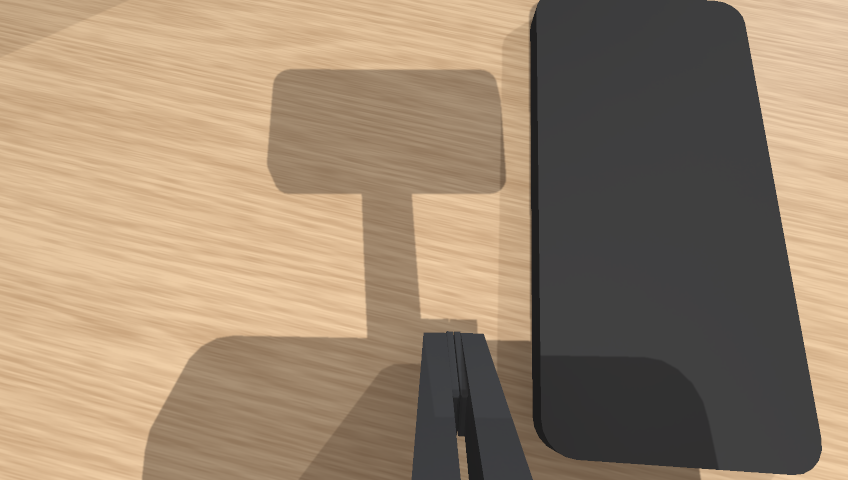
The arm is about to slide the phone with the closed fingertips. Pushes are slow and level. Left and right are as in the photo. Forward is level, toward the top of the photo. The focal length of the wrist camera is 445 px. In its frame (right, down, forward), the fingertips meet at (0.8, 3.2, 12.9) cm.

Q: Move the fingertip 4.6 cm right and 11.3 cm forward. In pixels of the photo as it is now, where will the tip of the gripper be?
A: (572, 32)

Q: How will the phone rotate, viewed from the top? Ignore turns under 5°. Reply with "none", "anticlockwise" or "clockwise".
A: clockwise
